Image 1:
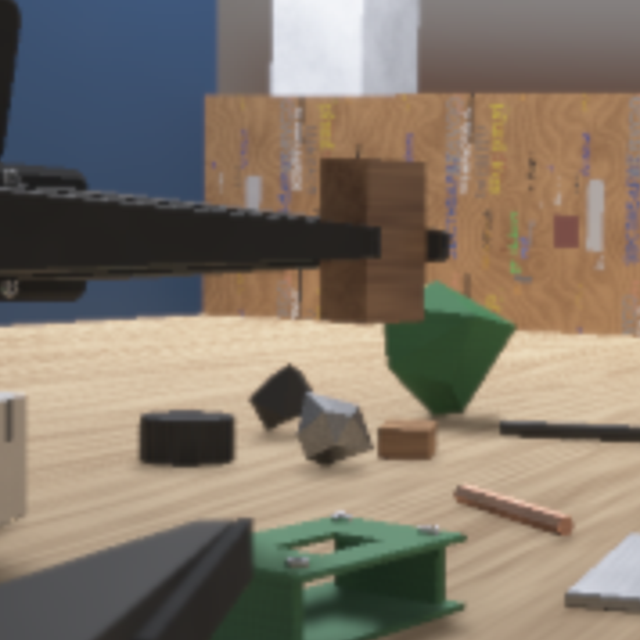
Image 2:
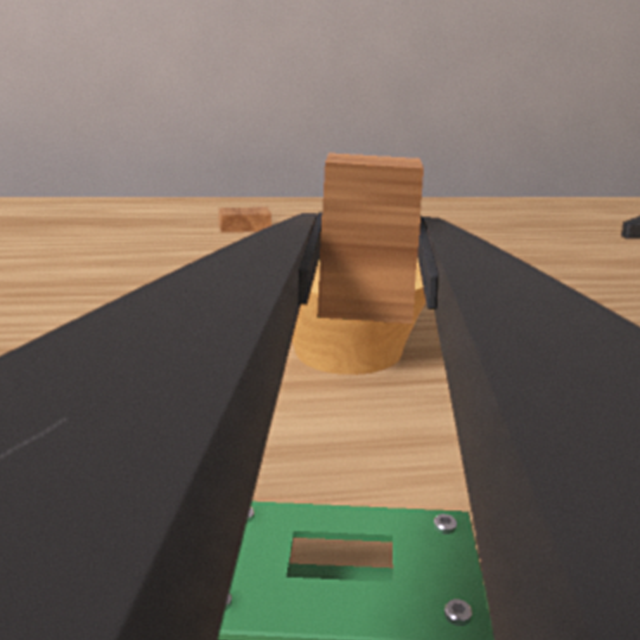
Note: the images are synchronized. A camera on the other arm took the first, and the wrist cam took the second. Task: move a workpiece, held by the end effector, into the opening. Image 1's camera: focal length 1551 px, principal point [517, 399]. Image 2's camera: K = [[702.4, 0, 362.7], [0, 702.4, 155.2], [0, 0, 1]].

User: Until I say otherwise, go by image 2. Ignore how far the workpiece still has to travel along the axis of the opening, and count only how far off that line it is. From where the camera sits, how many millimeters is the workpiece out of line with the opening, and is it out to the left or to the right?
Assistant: 3 mm, to the right

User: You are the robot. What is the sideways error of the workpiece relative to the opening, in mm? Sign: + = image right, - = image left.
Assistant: +3 mm

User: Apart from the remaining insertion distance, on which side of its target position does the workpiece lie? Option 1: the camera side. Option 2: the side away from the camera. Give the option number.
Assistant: 2

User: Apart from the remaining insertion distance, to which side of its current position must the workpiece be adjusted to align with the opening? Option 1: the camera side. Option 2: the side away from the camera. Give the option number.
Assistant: 1
